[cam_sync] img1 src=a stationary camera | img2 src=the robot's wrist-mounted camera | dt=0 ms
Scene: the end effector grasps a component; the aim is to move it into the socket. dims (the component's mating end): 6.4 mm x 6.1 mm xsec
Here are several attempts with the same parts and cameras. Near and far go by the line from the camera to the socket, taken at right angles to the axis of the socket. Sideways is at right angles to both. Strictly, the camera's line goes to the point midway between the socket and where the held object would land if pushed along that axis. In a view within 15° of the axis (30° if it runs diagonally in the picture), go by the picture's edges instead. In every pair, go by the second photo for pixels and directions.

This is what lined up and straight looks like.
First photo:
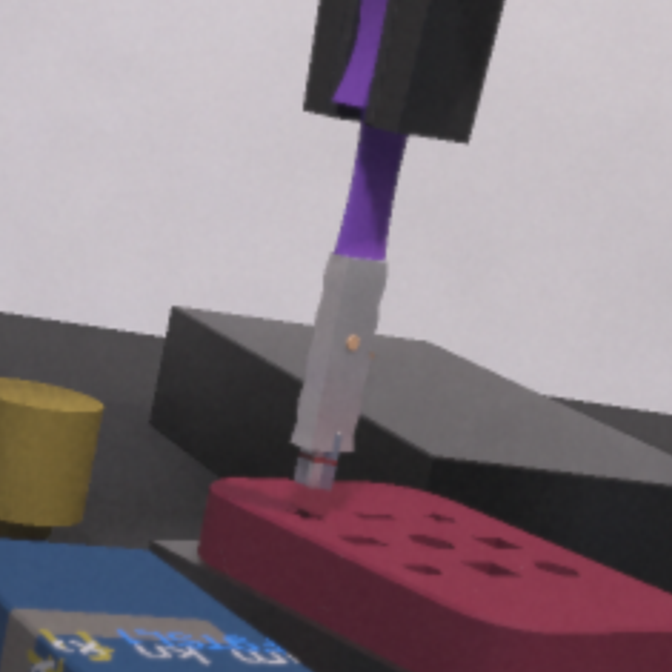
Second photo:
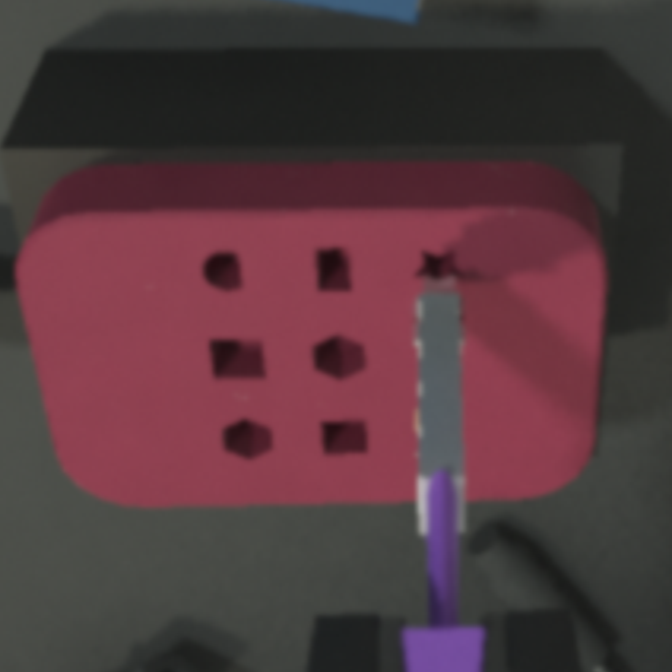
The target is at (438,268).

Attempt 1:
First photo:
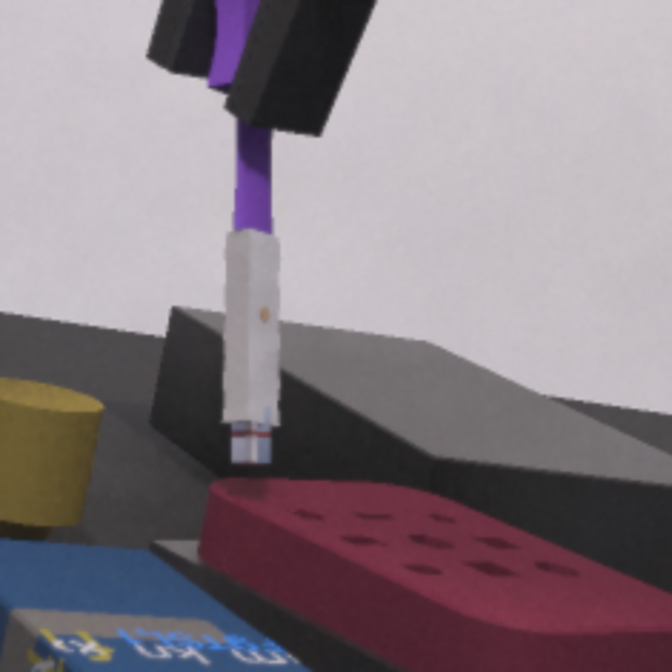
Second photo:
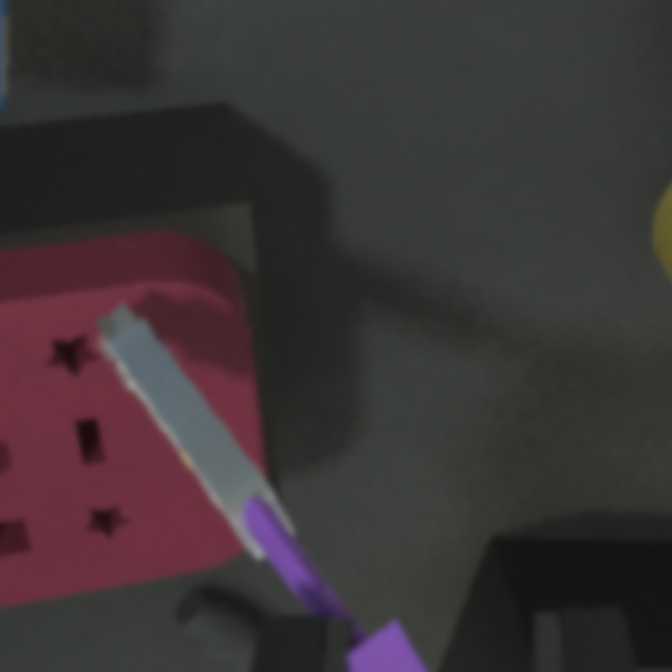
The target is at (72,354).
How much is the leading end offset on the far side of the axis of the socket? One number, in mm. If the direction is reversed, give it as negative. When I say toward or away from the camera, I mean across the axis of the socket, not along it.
-9

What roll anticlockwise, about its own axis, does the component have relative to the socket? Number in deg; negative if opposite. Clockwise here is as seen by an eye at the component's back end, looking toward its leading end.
15
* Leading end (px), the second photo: (116,324)
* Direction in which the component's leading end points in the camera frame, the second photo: [-0.58, -0.53, 0.62]

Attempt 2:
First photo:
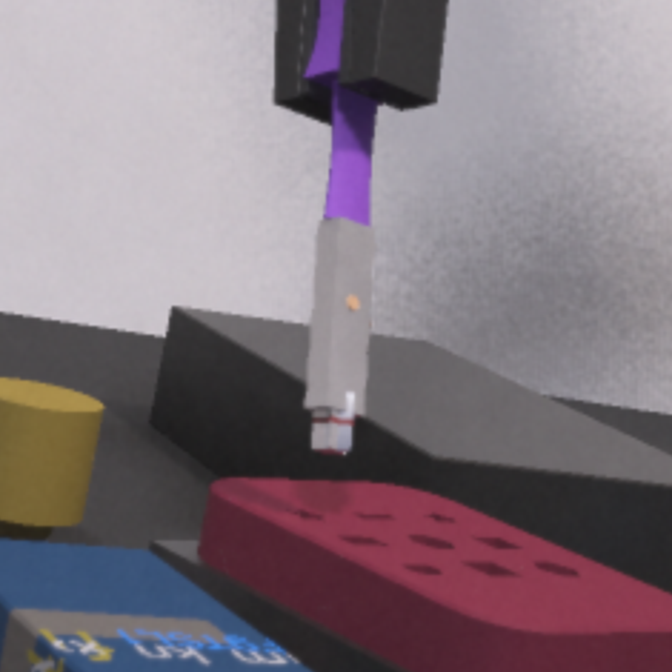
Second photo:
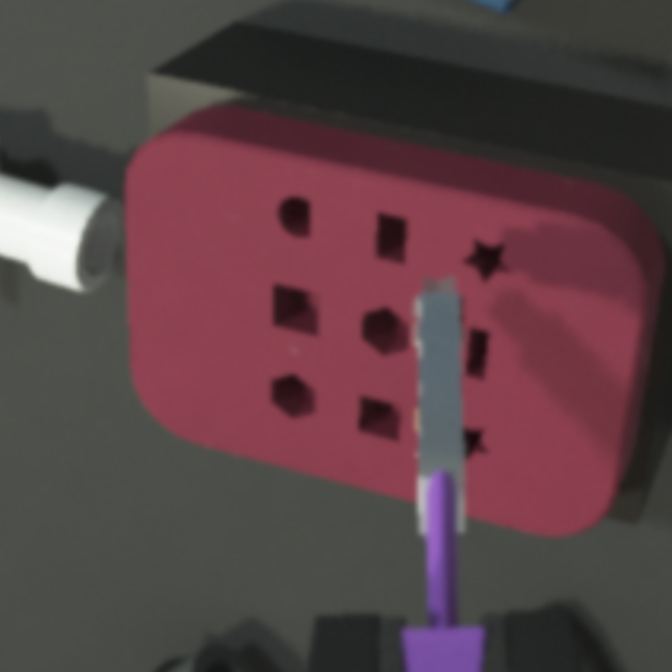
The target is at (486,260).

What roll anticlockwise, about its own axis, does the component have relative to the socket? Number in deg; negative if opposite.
3
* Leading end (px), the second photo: (439,291)
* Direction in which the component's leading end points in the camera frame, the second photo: [-0.05, -0.59, 0.80]

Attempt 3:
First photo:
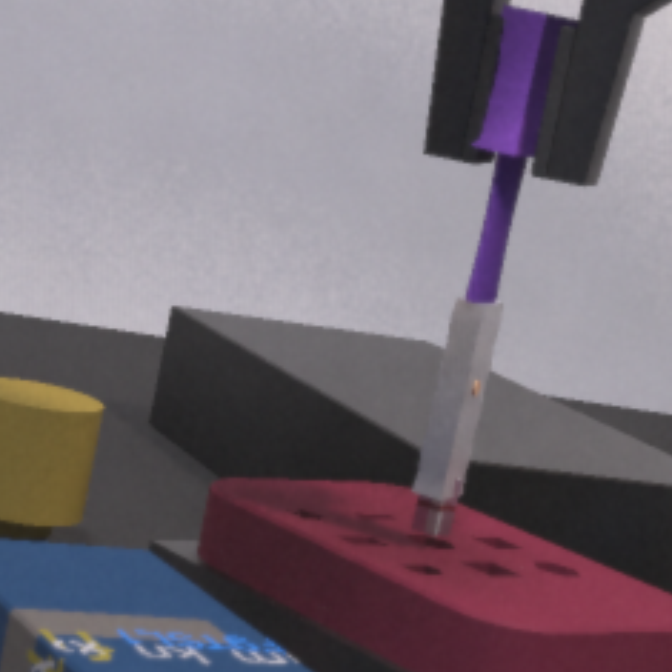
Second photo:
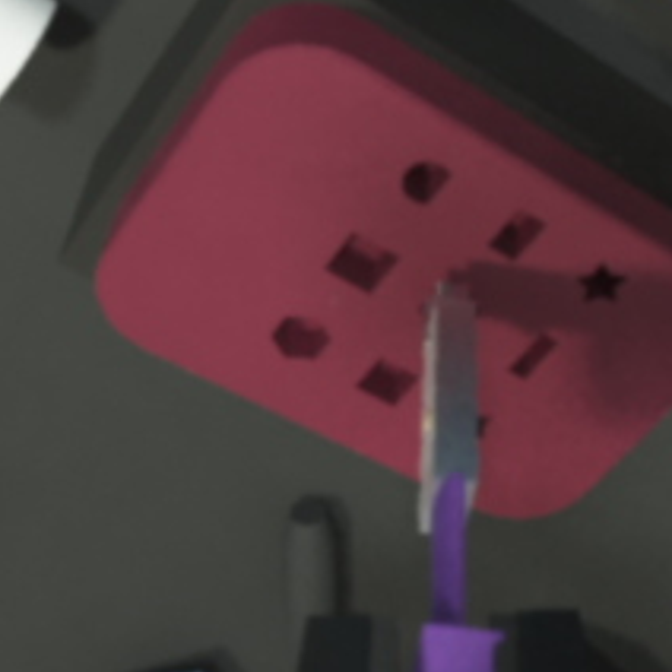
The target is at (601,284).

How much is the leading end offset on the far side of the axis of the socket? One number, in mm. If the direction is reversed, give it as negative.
-2

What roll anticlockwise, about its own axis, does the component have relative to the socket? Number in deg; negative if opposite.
25
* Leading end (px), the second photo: (450,296)
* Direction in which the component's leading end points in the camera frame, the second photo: [-0.03, -0.58, 0.81]

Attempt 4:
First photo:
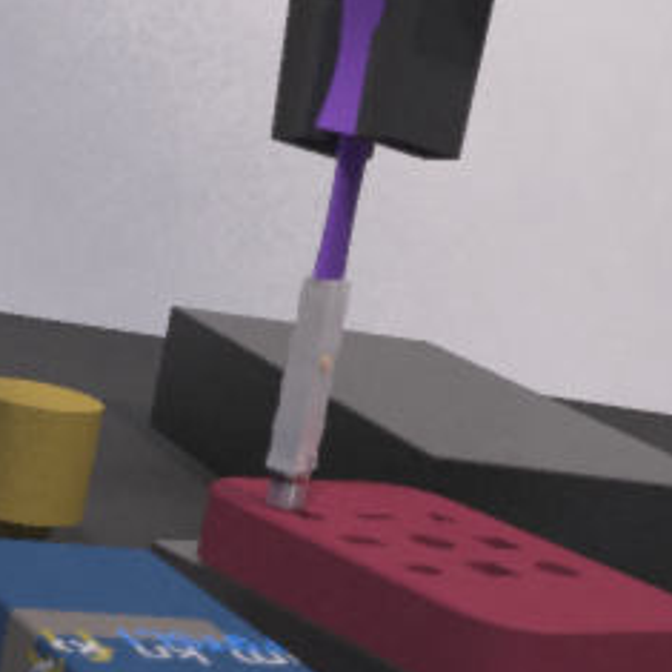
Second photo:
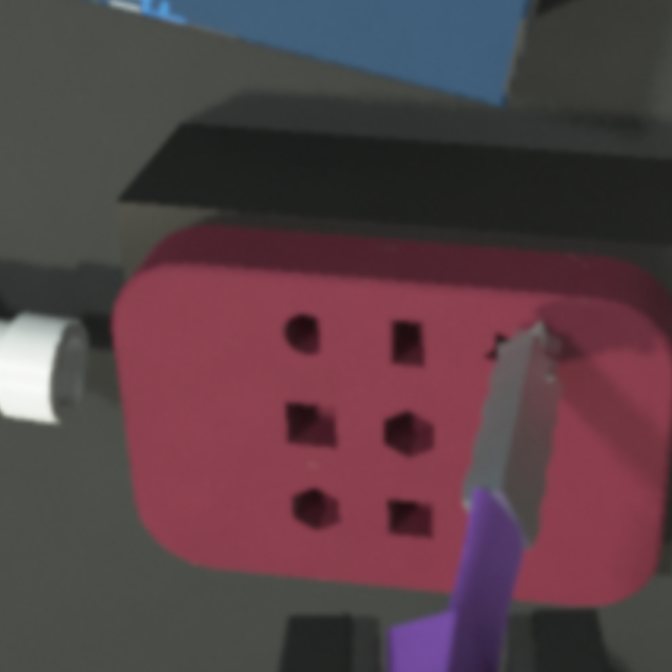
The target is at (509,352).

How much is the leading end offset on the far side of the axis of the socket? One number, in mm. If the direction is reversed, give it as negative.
-3

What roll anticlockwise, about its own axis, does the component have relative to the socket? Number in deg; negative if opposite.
27
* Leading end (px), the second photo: (536,340)
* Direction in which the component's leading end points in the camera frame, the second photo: [0.12, -0.48, 0.87]

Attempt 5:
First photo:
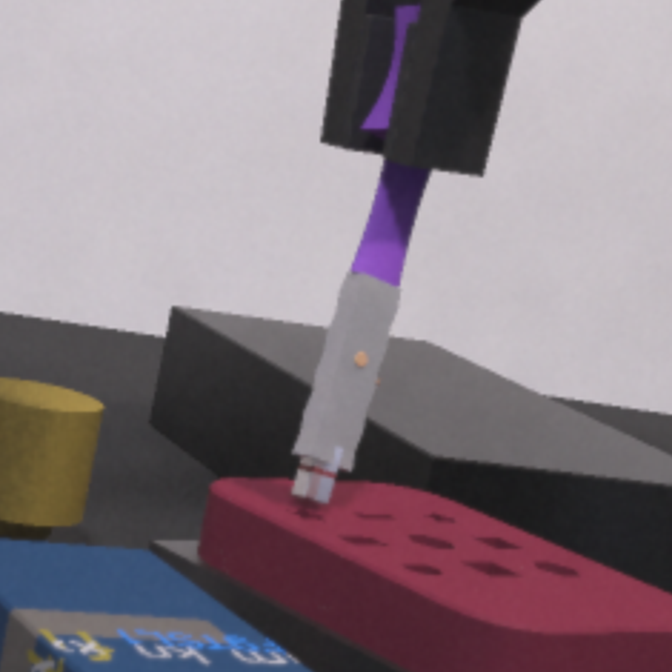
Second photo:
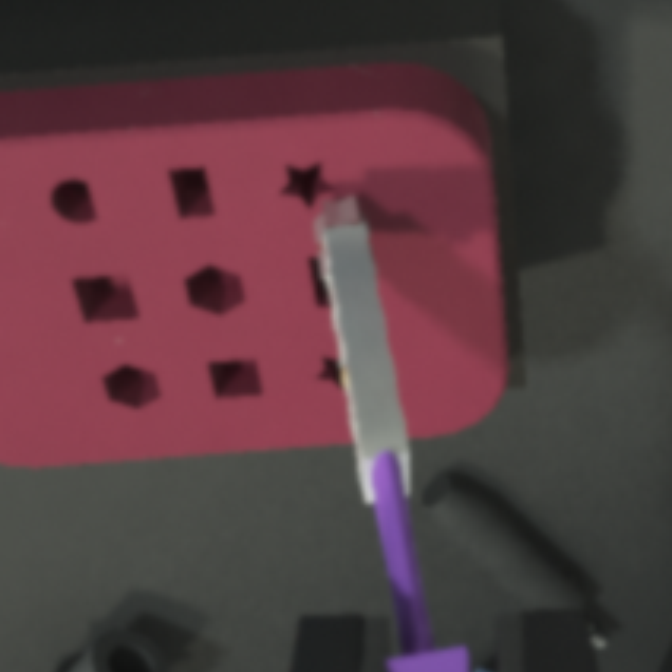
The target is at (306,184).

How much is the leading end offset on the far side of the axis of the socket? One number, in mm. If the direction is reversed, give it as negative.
2

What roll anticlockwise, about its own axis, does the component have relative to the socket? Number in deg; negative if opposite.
-5
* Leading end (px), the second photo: (338,211)
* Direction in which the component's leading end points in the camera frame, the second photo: [-0.21, -0.76, 0.62]
